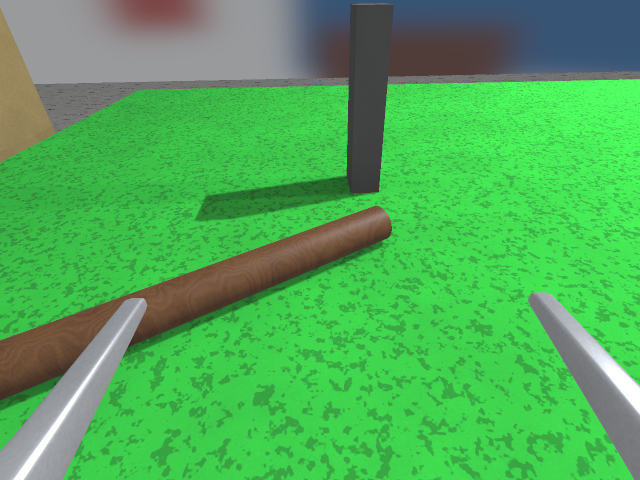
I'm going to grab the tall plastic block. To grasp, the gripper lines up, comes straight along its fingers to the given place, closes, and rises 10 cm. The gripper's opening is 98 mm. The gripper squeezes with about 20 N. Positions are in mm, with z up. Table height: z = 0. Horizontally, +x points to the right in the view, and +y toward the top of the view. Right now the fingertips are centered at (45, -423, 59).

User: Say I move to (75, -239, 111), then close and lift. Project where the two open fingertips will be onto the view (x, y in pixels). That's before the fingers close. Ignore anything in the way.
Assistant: (293, 19) and (458, 15)

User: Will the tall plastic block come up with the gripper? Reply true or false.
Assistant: true

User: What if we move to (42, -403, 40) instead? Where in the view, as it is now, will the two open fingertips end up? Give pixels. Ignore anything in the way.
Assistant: (178, 300) and (472, 296)

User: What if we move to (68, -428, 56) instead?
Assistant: (233, 321) and (628, 316)

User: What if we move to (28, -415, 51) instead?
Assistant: (108, 304) and (447, 300)

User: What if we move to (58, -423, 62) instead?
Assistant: (195, 293) and (586, 287)

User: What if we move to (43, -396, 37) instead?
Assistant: (189, 292) and (467, 289)

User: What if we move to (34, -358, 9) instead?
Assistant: (206, 282) and (409, 279)
